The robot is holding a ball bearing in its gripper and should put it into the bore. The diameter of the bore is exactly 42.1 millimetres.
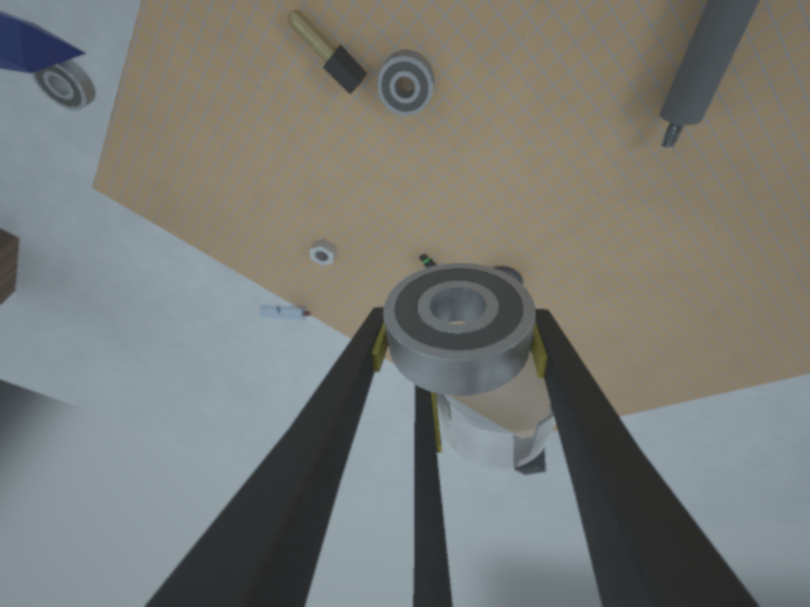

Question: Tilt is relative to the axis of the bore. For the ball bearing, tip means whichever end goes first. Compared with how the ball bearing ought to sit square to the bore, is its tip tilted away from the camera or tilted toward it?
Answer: Toward it
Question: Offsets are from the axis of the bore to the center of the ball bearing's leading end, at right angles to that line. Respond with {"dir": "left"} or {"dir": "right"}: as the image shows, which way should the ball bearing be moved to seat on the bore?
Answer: {"dir": "right"}
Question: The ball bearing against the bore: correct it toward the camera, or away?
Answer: away
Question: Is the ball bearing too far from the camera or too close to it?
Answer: Too close to the camera, by 3.9 mm.
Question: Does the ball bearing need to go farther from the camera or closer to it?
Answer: Farther from the camera, by 3.9 mm.
